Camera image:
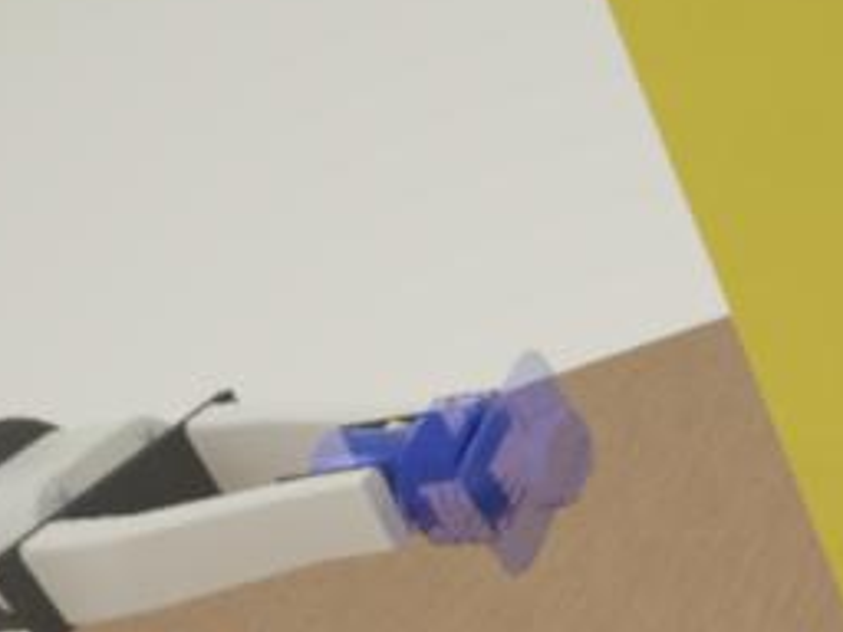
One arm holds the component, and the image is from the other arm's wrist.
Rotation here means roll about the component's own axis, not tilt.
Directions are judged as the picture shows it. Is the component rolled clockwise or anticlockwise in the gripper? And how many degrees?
15.3° anticlockwise
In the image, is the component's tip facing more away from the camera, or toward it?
Toward
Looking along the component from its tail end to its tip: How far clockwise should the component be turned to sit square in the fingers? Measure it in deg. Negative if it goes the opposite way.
-15.3
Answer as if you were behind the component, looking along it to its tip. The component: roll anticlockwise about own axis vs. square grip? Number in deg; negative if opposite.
-15.3
